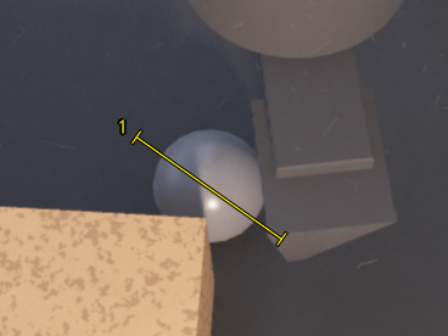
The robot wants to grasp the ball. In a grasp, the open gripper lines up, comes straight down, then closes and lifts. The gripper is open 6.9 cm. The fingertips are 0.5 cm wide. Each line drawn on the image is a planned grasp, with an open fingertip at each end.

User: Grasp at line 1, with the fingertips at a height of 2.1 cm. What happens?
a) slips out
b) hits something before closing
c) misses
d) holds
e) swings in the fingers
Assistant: d
